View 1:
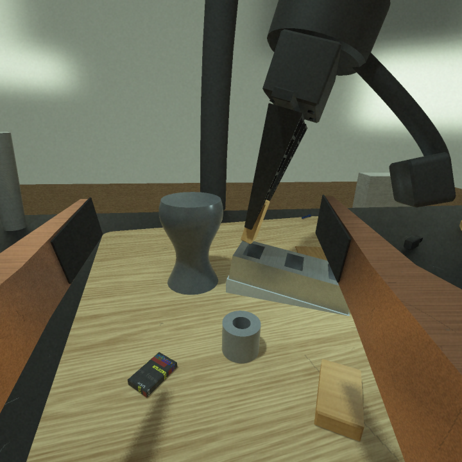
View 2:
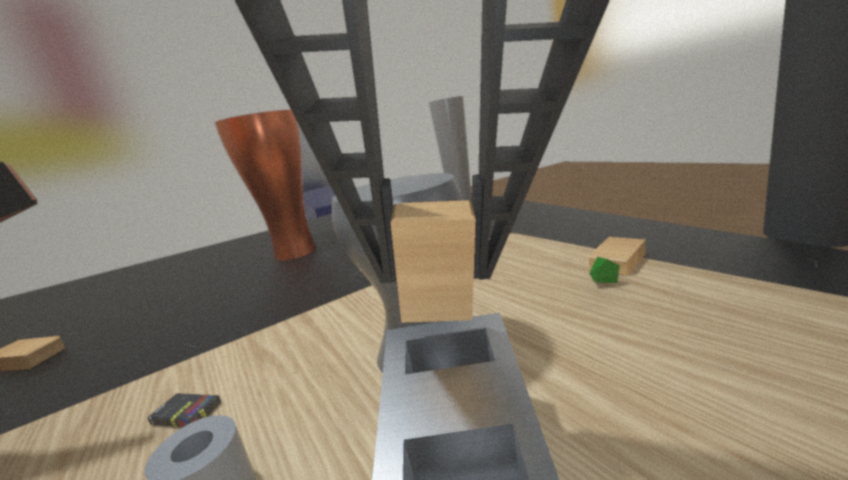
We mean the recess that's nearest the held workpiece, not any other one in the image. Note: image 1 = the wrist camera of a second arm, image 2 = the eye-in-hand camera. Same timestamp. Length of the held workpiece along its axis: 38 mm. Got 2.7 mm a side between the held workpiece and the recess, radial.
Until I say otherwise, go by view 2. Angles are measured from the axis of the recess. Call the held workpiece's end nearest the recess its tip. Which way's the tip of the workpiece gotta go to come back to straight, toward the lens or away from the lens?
Toward
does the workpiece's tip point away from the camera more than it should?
yes
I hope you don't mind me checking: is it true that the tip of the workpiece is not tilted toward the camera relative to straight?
Yes
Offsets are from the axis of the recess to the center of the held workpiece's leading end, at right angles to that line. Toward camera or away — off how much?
7 mm away from the camera.
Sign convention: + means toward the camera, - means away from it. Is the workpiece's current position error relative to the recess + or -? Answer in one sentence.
The error is -.
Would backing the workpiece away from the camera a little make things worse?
Yes
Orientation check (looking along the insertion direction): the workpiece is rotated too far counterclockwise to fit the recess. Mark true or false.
False
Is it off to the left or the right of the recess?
left
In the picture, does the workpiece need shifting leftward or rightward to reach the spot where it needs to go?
It needs shifting rightward.
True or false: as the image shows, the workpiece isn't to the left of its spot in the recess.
False
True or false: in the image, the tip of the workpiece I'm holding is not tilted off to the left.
False
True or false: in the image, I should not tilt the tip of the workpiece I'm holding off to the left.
True
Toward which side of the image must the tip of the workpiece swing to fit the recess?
Right
